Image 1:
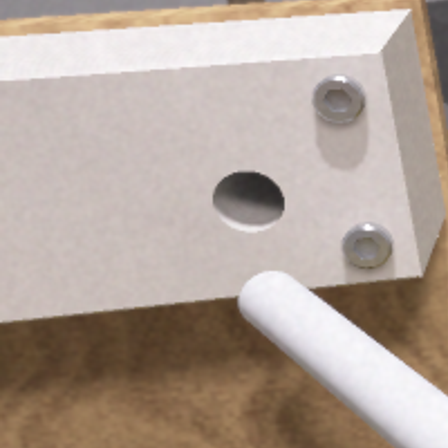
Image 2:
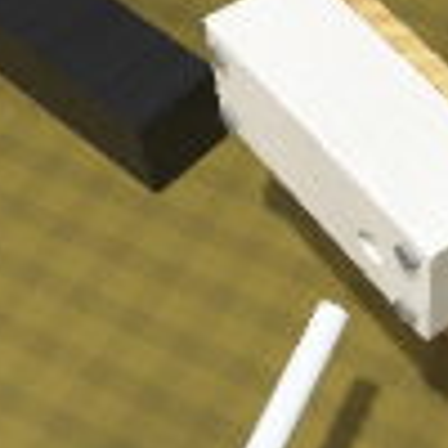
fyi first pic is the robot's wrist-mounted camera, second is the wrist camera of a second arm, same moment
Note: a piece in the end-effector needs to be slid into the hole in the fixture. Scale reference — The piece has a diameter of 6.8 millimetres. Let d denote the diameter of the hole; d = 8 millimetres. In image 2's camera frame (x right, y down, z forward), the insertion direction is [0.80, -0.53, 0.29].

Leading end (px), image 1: x=269, y=298
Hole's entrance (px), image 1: x=249, y=201
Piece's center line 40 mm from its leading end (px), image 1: x=409, y=412
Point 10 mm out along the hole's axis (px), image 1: x=228, y=228
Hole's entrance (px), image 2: x=370, y=247
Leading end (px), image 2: x=333, y=313
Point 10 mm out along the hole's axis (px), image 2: x=330, y=273
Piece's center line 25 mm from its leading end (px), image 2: x=281, y=418
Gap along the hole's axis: 12.2 mm
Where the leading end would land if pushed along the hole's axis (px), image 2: x=381, y=281
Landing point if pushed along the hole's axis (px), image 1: x=292, y=262
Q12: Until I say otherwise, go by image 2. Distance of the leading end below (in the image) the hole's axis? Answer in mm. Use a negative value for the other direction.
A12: 7.0
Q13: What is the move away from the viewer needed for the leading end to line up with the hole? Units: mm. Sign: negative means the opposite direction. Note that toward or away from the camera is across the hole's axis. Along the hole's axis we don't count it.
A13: -6.1
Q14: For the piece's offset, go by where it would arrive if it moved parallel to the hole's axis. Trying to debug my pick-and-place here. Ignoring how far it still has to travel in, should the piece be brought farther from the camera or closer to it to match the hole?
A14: Closer
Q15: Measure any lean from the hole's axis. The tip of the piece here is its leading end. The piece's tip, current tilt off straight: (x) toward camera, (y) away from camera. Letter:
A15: y
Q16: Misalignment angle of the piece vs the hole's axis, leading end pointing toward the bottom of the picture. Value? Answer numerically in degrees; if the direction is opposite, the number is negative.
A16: -27
